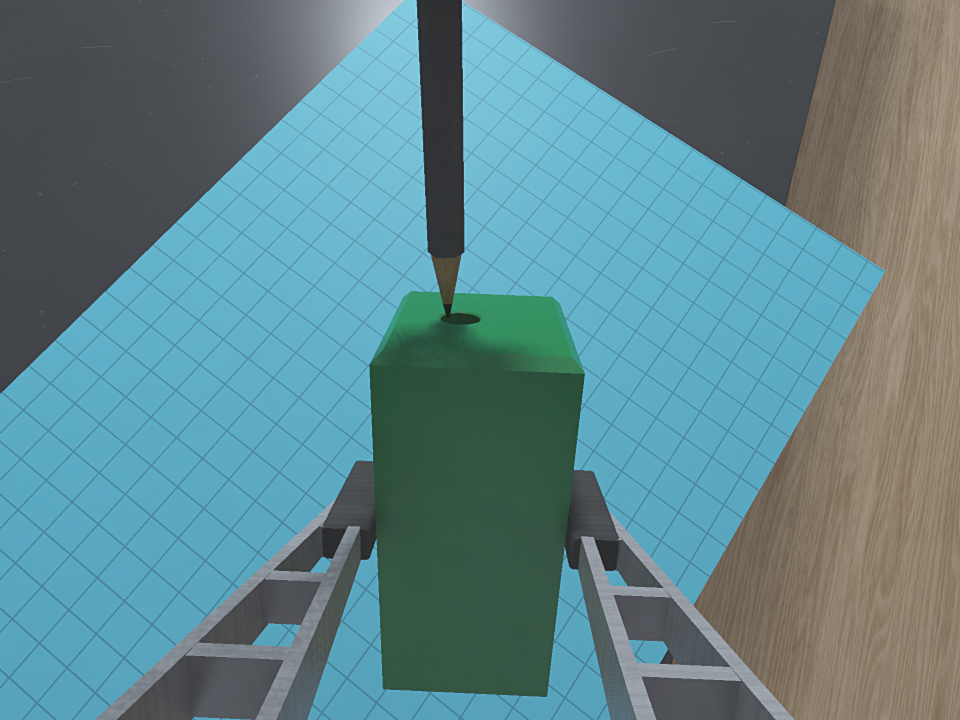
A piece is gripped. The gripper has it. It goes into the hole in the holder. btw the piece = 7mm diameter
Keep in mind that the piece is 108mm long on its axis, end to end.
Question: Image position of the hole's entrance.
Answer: (460, 317)

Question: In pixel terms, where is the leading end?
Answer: (448, 317)

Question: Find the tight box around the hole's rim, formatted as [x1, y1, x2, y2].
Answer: [440, 311, 480, 324]

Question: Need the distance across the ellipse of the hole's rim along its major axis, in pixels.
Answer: 40

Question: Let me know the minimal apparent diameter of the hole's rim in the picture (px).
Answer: 13

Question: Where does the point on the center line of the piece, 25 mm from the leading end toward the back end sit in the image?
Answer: (444, 192)

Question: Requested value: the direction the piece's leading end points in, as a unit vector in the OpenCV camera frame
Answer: [0.00, 0.86, 0.52]

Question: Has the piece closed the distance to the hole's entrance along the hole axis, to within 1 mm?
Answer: Yes

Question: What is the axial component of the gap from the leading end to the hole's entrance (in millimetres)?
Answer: 0

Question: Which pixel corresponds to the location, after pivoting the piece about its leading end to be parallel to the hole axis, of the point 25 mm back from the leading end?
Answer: (450, 188)

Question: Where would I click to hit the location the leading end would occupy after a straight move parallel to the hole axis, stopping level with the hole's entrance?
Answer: (448, 318)

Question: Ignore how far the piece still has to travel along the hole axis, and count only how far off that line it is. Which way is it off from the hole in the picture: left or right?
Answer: Left

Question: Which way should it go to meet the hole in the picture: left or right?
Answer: Right

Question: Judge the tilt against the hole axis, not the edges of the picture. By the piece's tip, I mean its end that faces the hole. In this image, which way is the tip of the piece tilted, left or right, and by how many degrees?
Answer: Right, 2 degrees

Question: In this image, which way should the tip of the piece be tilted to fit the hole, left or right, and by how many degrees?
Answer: Left, 2 degrees

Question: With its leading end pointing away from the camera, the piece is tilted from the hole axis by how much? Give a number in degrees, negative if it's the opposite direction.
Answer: 8

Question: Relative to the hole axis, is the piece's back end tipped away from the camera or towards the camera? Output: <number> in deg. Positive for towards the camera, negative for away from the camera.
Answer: 8

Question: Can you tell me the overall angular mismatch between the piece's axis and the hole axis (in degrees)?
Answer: 8
